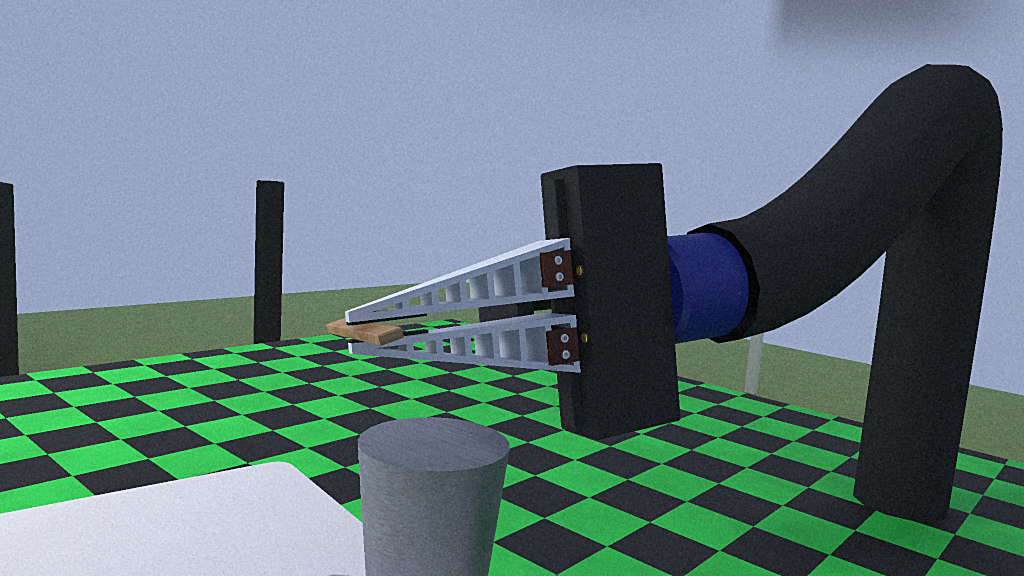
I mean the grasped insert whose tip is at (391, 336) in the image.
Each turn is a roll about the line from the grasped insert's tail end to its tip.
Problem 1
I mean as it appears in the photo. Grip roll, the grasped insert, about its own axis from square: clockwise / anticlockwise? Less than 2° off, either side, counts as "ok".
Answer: Anticlockwise
